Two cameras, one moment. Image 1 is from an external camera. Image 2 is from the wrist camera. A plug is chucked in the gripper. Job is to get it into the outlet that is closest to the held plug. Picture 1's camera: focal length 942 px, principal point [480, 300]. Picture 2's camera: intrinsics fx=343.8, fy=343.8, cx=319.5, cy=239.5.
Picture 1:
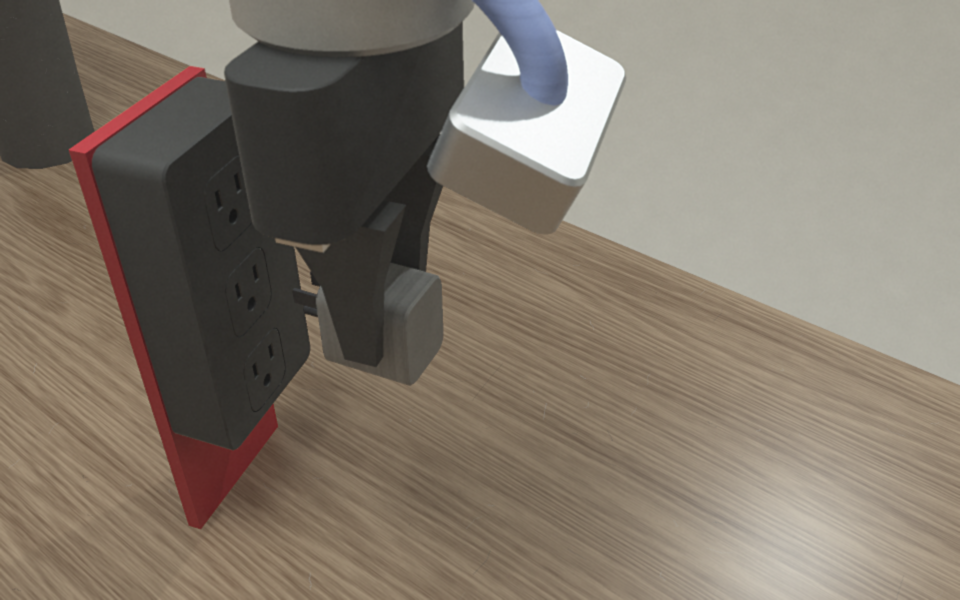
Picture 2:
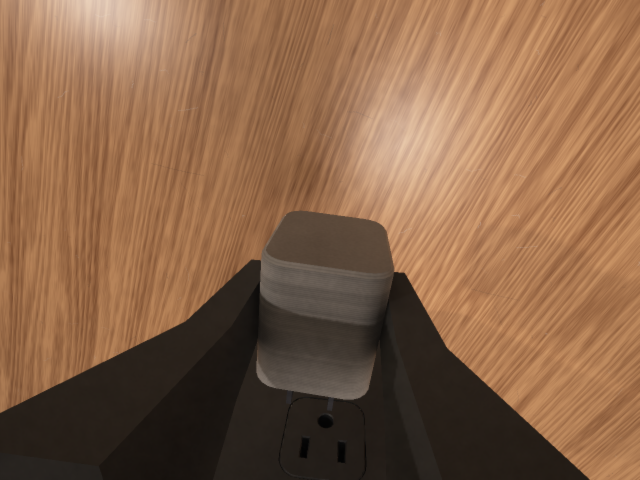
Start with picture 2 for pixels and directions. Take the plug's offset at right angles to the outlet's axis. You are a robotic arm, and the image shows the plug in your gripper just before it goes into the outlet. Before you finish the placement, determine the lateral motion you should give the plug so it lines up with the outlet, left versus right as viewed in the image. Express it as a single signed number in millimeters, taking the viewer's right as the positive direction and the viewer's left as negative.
+5.3 mm

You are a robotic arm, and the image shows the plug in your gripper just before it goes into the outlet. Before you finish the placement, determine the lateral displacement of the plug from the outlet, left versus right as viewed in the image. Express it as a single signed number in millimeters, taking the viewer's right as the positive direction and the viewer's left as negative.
-5.3 mm

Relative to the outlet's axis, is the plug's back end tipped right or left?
Right

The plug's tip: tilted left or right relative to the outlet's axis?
Left
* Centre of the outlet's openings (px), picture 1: [249, 292]
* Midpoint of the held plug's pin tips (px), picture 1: [304, 296]
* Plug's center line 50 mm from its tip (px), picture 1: [416, 328]
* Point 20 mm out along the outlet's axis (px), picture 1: [293, 302]
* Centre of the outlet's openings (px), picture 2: [324, 435]
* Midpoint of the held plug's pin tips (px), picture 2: [312, 386]
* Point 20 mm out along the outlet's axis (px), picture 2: [327, 392]
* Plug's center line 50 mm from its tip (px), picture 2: [330, 249]
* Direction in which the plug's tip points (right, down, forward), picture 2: [-0.11, 0.91, 0.40]
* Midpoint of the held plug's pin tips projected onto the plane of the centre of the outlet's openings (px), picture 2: [309, 432]
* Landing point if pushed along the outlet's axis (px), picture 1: [256, 284]

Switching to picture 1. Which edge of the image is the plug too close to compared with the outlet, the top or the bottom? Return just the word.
top

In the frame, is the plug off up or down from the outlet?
up
